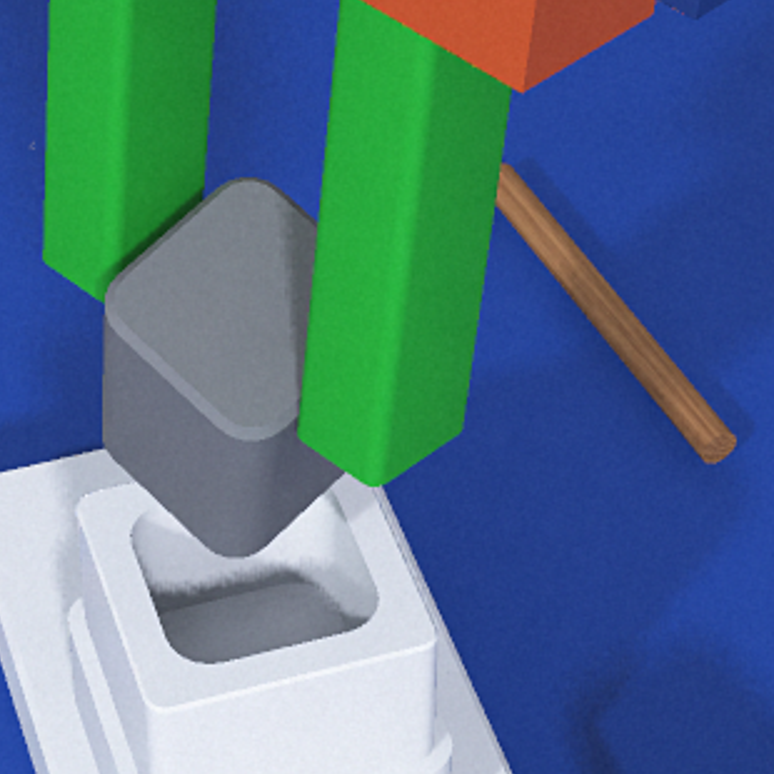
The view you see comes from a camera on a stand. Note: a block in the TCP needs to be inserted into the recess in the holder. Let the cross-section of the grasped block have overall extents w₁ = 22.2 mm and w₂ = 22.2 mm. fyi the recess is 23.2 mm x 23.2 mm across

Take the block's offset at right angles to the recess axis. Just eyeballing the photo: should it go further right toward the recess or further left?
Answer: It should go further right.

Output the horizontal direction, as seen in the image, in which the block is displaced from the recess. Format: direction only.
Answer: left

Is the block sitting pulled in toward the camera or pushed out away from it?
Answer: Pushed out away from the camera, 5.0 mm.

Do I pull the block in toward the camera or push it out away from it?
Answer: Pull it in toward the camera, 5.0 mm.

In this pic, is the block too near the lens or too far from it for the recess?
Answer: Too far

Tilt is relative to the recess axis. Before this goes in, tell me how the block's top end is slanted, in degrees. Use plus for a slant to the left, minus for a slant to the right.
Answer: -3.4°

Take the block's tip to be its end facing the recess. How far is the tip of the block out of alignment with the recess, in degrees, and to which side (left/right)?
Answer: 3.4 degrees, left

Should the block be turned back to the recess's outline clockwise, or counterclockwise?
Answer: clockwise

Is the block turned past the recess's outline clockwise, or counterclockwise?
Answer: counterclockwise

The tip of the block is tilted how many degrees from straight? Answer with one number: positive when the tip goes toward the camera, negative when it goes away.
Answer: -20.3°

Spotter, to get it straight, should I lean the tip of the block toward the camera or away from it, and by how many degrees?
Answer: Toward the camera, 20.3°

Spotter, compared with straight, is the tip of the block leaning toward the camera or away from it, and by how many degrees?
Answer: Away from the camera, 20.3°
